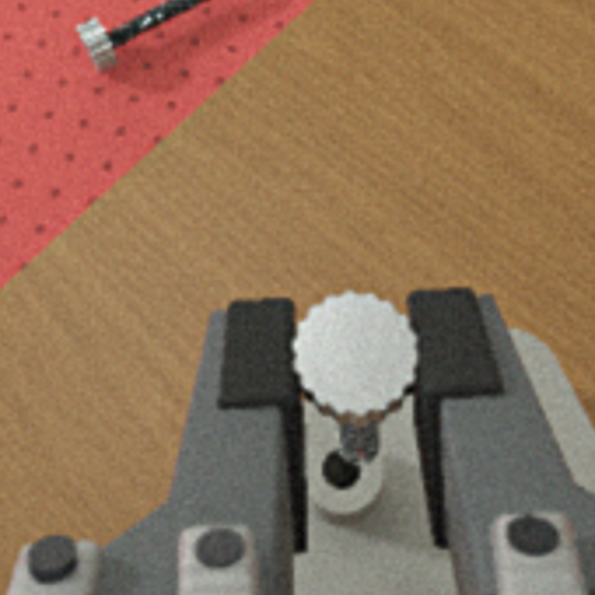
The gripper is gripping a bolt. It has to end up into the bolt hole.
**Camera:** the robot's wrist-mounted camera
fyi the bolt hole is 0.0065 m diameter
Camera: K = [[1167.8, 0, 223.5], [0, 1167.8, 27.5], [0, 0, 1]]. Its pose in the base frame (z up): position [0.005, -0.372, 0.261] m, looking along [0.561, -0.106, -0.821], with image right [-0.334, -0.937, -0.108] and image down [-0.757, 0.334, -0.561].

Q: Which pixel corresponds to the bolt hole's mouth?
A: (341, 469)

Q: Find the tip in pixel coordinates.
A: (359, 445)

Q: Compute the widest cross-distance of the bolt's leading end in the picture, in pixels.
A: 41

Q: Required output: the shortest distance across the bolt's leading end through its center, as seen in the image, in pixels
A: 39

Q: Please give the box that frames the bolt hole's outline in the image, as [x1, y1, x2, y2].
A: [321, 448, 361, 489]

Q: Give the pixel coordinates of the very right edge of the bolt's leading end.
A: (379, 445)

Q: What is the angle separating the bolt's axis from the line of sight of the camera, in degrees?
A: 14

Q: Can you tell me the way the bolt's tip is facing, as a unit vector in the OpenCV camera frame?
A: [0.11, 0.55, 0.83]

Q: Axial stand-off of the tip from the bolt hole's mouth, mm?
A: Unclear when looking along the axis: roughly 7 to 29 mm. A look from the side would settle it.

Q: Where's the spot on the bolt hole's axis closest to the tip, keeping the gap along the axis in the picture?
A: (338, 435)

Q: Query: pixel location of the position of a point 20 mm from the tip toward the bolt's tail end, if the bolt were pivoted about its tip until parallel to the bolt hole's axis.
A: (357, 405)

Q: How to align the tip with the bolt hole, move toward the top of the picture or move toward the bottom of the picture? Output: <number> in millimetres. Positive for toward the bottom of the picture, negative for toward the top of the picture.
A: -1.6

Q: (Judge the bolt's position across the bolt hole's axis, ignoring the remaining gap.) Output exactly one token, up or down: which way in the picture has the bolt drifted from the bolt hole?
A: down

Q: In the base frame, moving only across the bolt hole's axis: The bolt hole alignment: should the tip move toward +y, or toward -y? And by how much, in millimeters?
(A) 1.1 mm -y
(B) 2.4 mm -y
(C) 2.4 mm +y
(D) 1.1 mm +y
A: C

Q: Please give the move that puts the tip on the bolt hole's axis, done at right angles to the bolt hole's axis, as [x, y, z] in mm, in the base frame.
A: [2.5, 2.4, 0.0]

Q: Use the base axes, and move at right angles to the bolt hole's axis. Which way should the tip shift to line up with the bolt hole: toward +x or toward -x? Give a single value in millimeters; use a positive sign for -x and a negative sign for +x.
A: -2.5

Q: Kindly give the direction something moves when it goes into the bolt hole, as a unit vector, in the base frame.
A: [0.00, 0.00, -1.00]
